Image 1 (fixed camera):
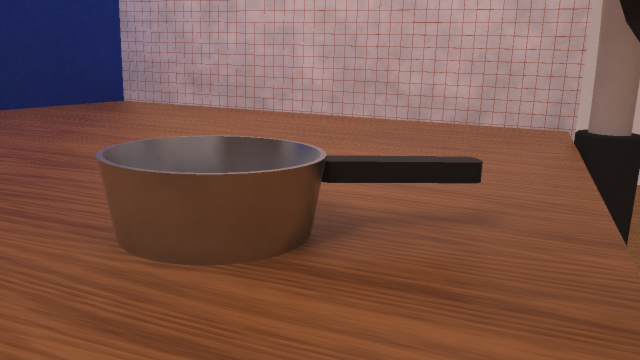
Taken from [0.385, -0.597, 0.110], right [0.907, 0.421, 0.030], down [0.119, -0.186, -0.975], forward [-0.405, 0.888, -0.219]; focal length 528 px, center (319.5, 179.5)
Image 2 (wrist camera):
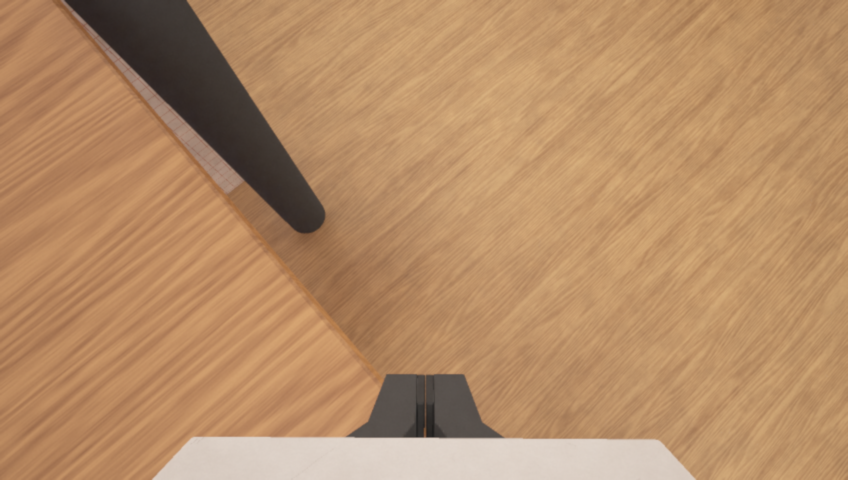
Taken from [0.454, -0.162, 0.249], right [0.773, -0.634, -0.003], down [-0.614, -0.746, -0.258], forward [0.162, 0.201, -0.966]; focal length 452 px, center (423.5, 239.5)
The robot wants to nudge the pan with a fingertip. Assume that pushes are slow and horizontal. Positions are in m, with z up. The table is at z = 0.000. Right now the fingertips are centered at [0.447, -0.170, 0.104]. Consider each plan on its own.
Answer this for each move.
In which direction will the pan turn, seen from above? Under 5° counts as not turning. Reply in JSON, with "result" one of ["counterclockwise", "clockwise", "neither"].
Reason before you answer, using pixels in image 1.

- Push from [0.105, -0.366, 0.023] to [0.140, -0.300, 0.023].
Center of mass: [227, 201]
Path: [70, 193] to [182, 180]
Looking along the push, its line passes 0.056 m left of the center of mass.
Pushing on the left turns it clockwise.
Answer: {"result": "clockwise"}

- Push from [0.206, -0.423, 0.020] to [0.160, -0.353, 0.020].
Center of mass: [227, 201]
Path: [123, 253] to [151, 205]
Looking along the push, its line passes 0.046 m left of the center of mass.
Pushing on the left turns it clockwise.
Answer: {"result": "clockwise"}

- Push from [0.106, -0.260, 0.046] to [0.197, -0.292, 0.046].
Center of mass: [227, 201]
Path: [179, 138] to [255, 155]
Looking along the push, its line passes 0.028 m left of the center of mass.
Pushing on the left turns it clockwise.
Answer: {"result": "clockwise"}
